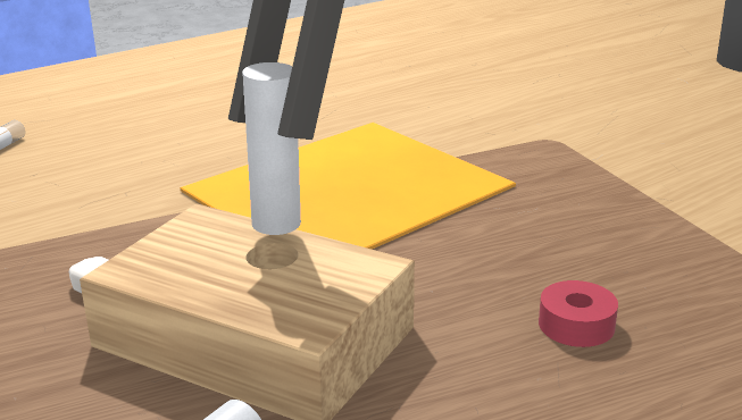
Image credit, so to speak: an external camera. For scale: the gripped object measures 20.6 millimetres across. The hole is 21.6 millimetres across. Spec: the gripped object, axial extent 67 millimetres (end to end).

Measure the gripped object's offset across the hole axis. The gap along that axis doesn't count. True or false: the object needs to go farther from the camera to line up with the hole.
False
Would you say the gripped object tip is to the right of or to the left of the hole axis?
right
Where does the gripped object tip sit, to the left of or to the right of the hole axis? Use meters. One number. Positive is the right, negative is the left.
0.0026
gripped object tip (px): [276, 222]
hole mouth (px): [272, 255]
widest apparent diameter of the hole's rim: 53 px
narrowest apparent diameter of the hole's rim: 26 px
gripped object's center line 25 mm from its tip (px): [273, 169]
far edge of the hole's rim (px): [271, 243]
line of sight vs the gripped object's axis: 61°
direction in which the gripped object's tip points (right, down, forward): [-0.01, 0.88, 0.48]
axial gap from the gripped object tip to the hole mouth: 0.0076 m
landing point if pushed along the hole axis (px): [277, 238]
